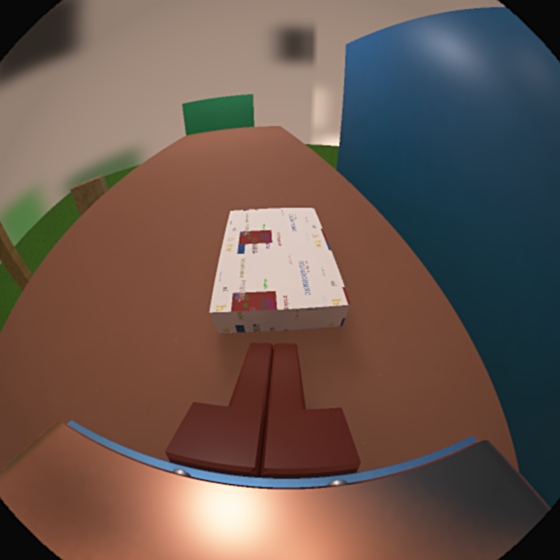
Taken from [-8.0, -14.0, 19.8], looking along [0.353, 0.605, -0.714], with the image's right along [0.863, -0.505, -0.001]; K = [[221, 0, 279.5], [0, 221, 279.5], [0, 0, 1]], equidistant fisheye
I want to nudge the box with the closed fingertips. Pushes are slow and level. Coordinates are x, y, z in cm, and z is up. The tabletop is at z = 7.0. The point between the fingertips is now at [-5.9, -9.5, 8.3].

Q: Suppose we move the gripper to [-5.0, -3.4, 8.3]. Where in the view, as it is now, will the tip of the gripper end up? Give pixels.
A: [242, 286]

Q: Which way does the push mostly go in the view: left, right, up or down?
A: up

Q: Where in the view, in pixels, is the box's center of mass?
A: [275, 256]

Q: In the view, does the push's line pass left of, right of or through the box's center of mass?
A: Left of it

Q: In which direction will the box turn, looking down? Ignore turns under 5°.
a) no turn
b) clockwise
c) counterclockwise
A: b
